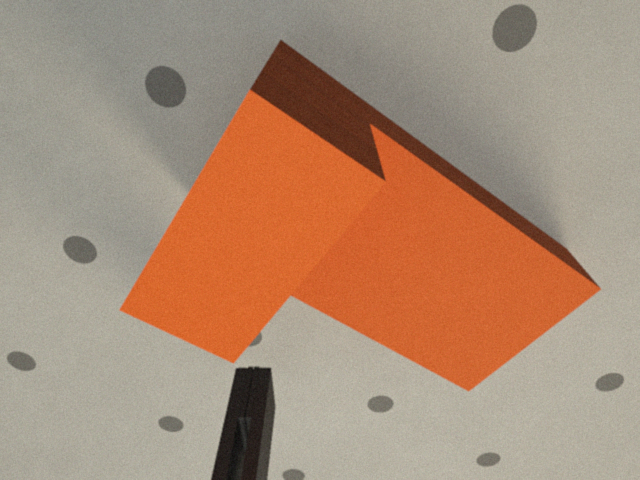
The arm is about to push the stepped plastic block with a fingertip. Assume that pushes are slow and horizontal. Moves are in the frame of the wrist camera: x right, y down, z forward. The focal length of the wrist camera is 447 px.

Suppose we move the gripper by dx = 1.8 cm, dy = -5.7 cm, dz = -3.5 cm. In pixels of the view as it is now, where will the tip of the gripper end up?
[327, 142]

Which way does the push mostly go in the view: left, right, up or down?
up

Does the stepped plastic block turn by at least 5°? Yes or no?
Yes
